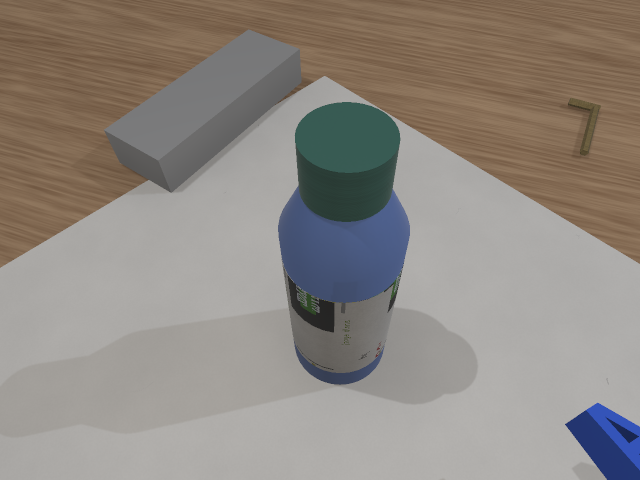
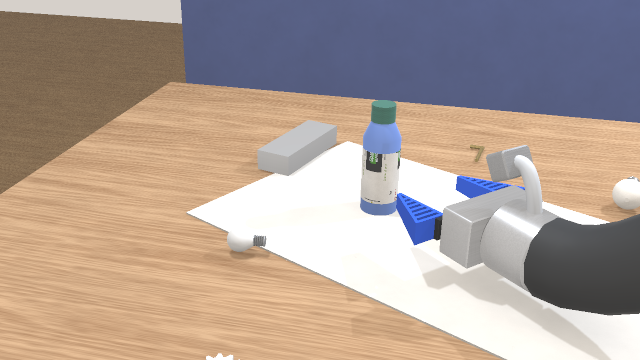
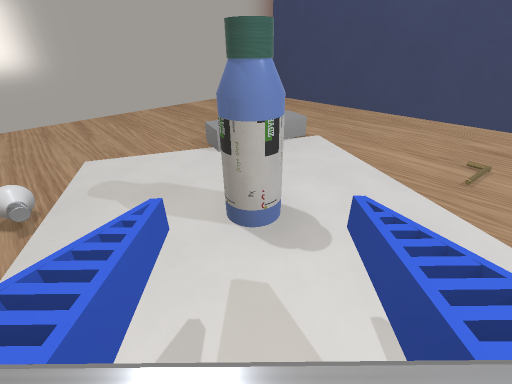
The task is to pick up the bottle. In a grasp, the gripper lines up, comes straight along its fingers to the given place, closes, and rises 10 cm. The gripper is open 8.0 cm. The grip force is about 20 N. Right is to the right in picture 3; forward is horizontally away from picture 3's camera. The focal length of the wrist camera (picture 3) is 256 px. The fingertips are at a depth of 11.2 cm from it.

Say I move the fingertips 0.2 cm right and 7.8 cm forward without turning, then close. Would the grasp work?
Yes.

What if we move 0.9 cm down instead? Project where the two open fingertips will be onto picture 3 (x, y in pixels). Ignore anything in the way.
(169, 229) and (346, 227)

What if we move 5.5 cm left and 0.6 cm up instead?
(34, 203) and (222, 201)

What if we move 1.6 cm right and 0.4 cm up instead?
(200, 206) and (387, 204)

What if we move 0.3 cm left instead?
(158, 214) and (342, 212)

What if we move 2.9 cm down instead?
(177, 262) and (340, 260)

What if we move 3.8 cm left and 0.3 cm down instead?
(82, 221) and (262, 218)

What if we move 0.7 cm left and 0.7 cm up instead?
(147, 201) and (336, 199)
